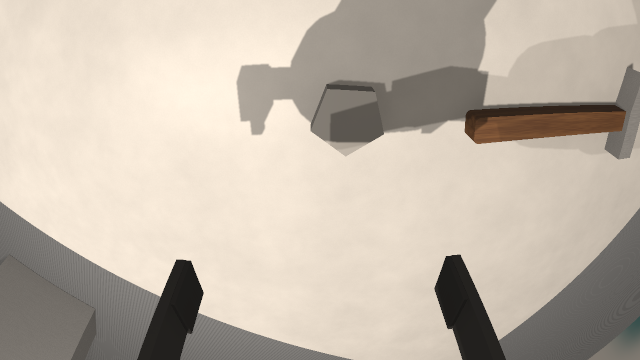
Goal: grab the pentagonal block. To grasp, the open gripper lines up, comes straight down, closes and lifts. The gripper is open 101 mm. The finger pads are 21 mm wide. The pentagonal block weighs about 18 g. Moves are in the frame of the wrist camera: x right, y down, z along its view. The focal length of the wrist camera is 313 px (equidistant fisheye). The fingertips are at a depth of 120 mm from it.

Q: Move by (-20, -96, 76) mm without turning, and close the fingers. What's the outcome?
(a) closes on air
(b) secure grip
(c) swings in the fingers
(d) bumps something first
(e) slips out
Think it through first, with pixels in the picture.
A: Open fingertips: (213, 97) and (365, 92)
Their height above the table: 4 mm
Way in: a finger hits the pentagonal block at (368, 91).
Answer: d

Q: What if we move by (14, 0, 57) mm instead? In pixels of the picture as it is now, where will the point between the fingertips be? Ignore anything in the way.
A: (342, 248)

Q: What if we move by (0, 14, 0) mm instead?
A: (318, 311)

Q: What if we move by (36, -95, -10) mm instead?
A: (410, 38)

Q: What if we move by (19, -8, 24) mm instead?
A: (358, 246)
